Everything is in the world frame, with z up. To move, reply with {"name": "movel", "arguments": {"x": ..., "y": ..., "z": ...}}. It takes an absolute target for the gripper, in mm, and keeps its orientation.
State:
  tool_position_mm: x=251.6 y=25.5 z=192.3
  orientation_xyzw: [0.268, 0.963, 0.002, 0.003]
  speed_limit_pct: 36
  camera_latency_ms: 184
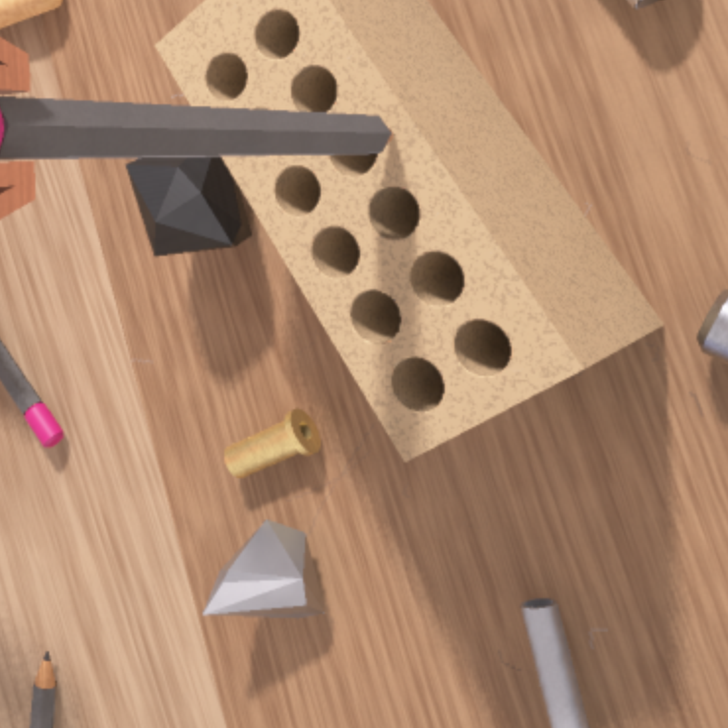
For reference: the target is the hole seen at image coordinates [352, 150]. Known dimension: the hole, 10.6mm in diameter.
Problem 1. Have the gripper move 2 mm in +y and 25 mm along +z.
{"name": "movel", "arguments": {"x": 251.6, "y": 27.5, "z": 217.3}}
